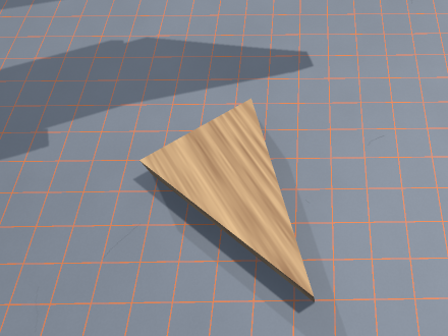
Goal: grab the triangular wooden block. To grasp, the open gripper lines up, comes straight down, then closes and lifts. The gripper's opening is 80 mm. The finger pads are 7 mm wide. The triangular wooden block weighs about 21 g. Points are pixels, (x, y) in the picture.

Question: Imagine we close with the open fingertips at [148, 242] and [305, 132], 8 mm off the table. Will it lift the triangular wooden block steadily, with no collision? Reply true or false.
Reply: true
